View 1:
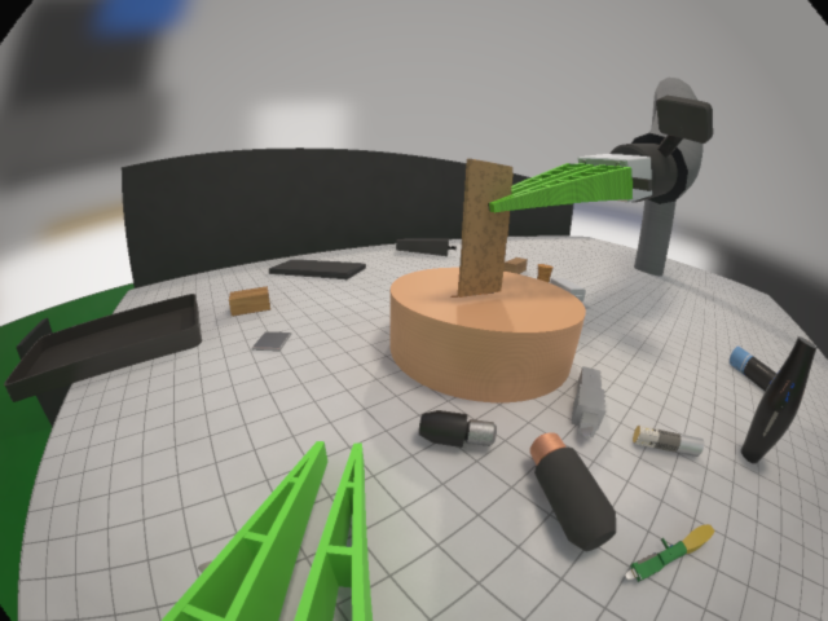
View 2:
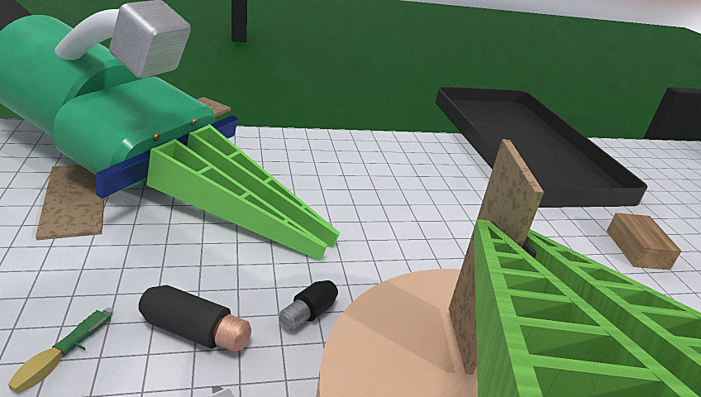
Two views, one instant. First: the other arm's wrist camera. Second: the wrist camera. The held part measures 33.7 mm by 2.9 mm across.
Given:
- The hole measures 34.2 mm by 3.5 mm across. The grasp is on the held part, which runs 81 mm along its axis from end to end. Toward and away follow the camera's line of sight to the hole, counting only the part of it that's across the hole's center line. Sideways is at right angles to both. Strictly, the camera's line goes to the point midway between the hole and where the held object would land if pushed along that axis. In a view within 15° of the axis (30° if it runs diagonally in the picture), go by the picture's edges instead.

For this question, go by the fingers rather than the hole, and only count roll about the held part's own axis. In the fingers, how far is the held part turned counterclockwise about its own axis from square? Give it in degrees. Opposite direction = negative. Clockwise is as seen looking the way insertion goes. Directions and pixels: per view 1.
4
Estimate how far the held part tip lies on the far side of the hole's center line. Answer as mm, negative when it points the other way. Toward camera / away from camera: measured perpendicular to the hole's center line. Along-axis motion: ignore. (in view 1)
-9.2
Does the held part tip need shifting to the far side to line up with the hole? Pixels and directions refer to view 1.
yes
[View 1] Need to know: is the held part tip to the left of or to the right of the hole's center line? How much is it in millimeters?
right, 4.6 mm
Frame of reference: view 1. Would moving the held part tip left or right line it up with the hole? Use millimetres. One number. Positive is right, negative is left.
-4.6
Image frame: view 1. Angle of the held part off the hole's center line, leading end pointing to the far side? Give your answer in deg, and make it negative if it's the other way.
0
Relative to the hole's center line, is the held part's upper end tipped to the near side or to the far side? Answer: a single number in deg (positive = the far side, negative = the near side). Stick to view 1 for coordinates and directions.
0
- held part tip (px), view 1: (480, 293)
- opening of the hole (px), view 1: (472, 294)
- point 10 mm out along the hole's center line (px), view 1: (474, 280)
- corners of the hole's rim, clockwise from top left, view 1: (449, 296), (491, 291), (494, 293), (452, 297)
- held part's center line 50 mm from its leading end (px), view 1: (487, 213)
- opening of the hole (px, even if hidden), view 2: (482, 353)
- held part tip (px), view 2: (459, 339)
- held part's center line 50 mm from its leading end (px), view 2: (494, 240)
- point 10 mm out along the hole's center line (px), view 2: (489, 335)
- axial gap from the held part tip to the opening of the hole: 3.9 mm
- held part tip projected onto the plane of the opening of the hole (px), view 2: (457, 346)
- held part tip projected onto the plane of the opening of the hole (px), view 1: (479, 299)
